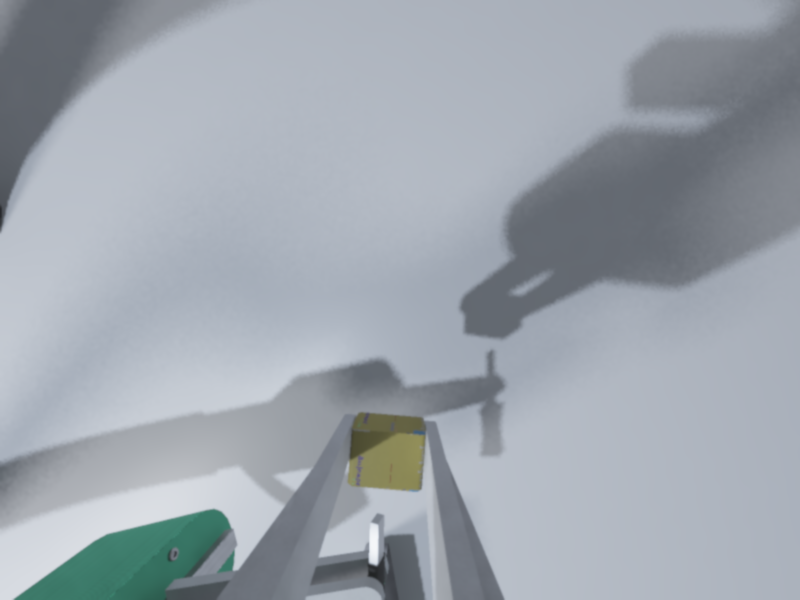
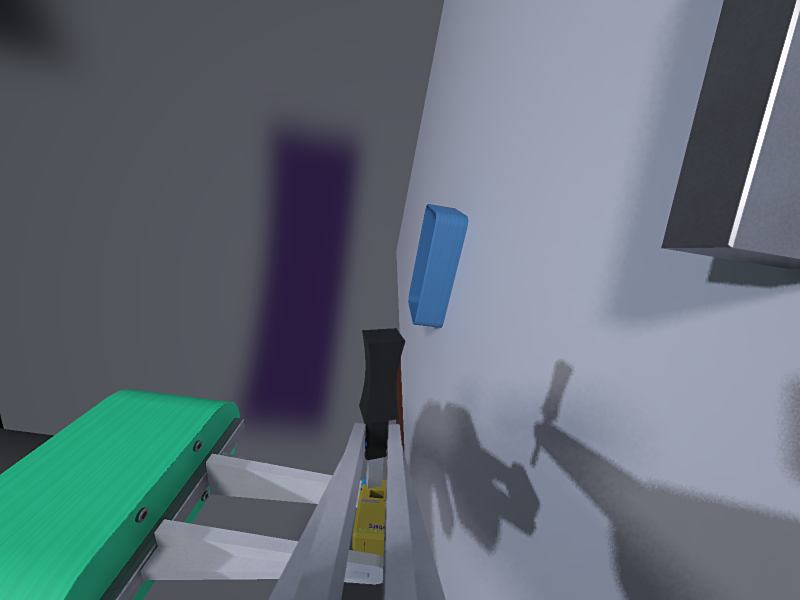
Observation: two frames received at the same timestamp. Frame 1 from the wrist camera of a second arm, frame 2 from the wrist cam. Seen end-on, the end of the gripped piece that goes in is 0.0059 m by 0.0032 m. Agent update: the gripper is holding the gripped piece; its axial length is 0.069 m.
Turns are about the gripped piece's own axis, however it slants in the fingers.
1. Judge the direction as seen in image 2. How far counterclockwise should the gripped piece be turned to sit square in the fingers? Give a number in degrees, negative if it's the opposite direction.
-17
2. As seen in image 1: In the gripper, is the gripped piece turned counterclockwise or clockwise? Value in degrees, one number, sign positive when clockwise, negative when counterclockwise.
+17
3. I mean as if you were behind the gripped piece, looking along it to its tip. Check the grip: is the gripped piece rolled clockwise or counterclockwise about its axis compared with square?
counterclockwise
